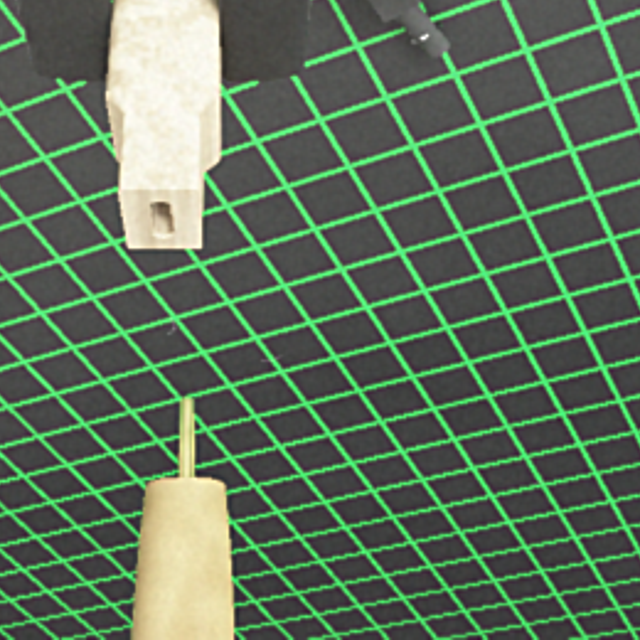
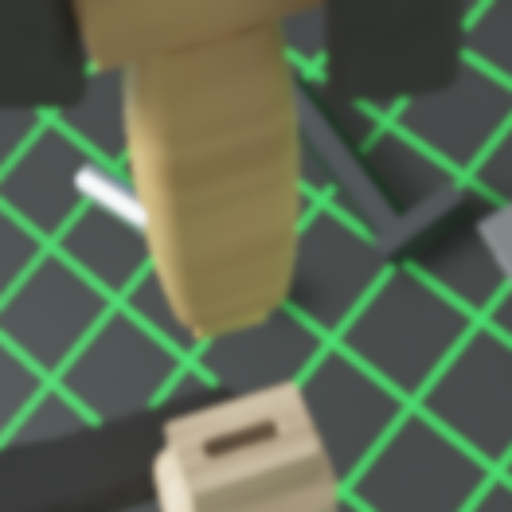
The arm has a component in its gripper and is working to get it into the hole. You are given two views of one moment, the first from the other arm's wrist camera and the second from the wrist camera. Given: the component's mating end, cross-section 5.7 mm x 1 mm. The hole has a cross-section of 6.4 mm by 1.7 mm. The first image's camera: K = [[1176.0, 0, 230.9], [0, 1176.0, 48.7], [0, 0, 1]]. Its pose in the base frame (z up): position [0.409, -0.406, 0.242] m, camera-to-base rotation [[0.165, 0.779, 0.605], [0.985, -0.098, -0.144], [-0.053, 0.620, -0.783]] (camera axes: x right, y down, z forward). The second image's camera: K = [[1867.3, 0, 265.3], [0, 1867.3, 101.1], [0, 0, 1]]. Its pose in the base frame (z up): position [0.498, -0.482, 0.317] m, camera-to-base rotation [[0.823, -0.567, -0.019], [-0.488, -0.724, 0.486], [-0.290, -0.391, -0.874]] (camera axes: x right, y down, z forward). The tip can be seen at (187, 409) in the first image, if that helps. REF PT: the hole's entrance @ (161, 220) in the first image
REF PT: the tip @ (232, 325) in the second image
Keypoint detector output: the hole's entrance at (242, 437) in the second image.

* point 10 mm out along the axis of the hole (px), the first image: (157, 336)
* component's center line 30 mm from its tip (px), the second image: (210, 106)
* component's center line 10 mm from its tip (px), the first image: (185, 548)
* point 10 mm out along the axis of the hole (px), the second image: (237, 386)
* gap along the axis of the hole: 16 mm

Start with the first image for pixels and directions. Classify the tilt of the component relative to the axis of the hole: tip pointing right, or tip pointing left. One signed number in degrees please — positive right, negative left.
0
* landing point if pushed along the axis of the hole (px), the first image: (191, 223)
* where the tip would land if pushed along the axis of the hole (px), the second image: (240, 409)
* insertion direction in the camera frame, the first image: [0.00, -0.83, 0.56]
